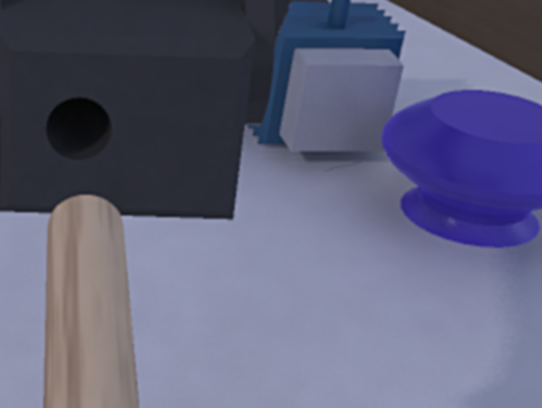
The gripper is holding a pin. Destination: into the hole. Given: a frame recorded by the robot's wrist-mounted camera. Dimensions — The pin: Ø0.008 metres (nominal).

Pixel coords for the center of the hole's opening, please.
(78, 129)

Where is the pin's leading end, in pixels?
(85, 225)

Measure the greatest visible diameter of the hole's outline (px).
66

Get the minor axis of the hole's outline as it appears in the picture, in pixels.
62

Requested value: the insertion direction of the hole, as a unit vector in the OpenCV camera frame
[0.02, -0.53, 0.85]

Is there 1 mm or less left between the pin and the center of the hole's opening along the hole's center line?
no

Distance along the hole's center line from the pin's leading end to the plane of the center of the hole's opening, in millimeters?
35 mm

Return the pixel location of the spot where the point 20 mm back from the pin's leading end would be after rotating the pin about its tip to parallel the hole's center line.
(88, 317)

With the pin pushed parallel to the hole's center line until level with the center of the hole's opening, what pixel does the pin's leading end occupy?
(80, 110)

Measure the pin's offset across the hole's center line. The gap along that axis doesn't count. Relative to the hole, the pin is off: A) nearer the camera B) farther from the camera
A

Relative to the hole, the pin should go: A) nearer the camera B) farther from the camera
B

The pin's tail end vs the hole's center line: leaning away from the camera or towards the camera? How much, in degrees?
3° away

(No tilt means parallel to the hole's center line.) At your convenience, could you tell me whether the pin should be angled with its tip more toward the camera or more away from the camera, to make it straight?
Away

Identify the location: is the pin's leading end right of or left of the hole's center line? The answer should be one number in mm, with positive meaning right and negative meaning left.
0

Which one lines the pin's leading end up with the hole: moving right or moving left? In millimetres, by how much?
0 mm

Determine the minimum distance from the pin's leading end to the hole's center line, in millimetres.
3
